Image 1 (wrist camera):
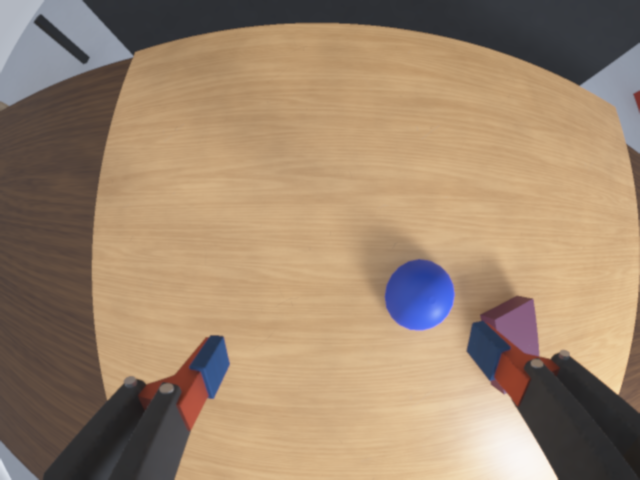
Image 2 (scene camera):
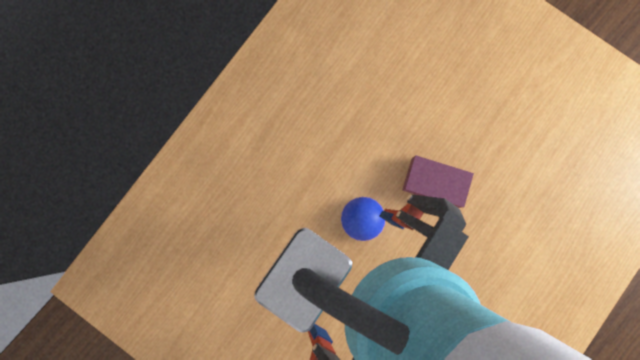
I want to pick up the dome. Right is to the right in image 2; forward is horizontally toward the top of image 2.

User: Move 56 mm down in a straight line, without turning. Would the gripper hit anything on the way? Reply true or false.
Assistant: true
